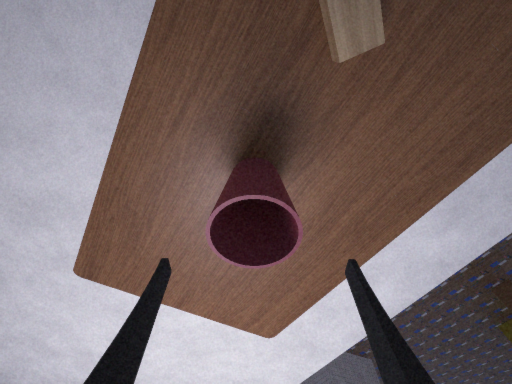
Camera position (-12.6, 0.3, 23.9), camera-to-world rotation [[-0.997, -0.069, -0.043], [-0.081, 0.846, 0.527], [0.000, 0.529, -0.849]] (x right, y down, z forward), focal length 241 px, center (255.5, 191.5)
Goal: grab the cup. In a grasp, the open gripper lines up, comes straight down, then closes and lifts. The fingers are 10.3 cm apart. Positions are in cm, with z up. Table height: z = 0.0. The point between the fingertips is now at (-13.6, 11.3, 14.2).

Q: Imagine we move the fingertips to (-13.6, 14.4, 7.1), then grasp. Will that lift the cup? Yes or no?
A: Yes

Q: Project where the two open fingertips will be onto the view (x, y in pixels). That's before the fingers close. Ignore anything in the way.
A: (197, 227) and (311, 227)

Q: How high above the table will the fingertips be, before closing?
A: 7.1 cm
